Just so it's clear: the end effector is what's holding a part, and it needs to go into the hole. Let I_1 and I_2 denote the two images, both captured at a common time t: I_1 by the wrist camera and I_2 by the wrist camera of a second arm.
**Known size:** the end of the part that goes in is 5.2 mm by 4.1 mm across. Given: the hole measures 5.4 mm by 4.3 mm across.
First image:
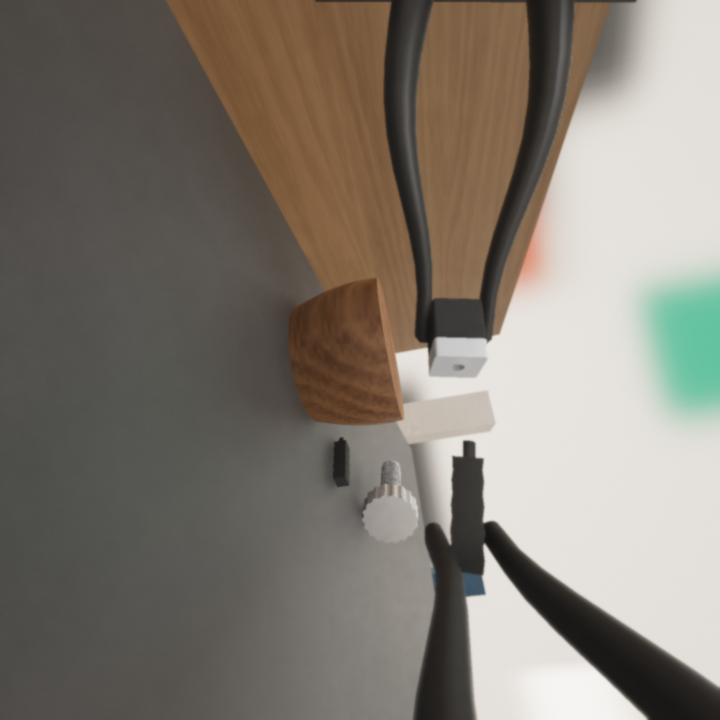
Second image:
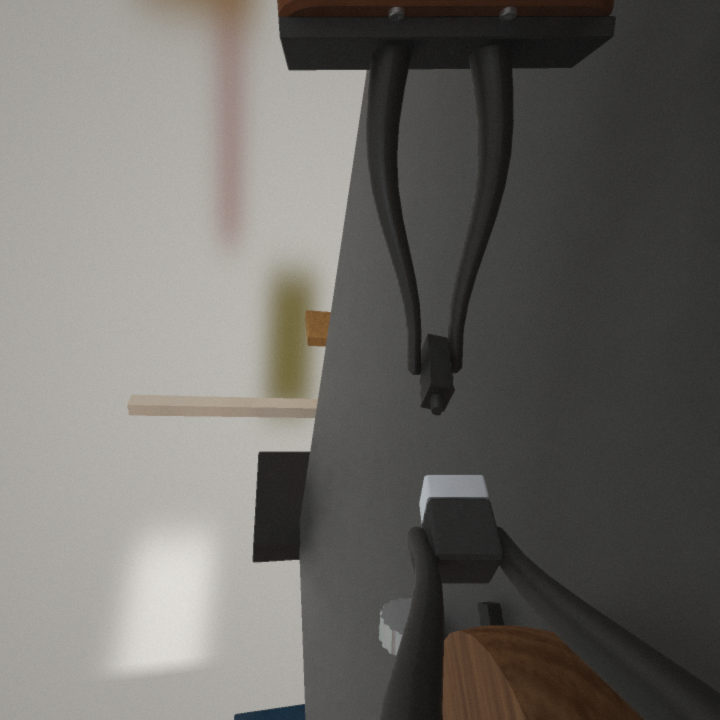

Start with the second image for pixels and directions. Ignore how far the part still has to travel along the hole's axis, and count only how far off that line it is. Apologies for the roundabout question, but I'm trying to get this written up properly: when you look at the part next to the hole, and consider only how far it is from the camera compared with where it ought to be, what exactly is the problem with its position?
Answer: It's too close to the camera

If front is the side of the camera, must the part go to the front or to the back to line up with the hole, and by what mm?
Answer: To the back, 5.4 mm.

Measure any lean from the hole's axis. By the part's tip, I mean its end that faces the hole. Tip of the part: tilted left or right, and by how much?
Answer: Left by 5°
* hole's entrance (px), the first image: (456, 367)
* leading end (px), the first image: (467, 442)
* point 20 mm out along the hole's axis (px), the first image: (460, 422)
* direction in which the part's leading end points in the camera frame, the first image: [0.12, -0.90, 0.43]
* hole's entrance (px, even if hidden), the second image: (450, 491)
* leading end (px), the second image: (438, 411)
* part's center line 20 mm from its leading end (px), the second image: (435, 372)
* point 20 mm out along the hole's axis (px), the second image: (440, 439)
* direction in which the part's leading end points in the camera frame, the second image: [-0.09, 0.66, -0.74]
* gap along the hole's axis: 28.1 mm
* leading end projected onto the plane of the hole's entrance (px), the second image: (451, 481)
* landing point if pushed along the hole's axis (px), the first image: (461, 361)

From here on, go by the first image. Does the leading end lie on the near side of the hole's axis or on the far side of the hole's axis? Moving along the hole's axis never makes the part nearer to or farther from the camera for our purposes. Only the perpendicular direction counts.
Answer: near side

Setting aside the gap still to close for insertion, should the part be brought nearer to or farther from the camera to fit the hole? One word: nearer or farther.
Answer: farther
